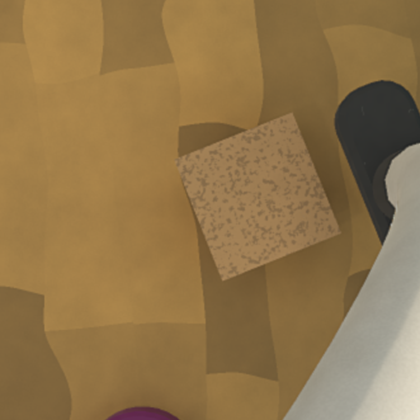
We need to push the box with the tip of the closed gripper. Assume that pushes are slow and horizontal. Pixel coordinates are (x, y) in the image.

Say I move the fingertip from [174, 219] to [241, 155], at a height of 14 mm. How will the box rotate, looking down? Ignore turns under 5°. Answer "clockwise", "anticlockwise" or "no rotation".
clockwise
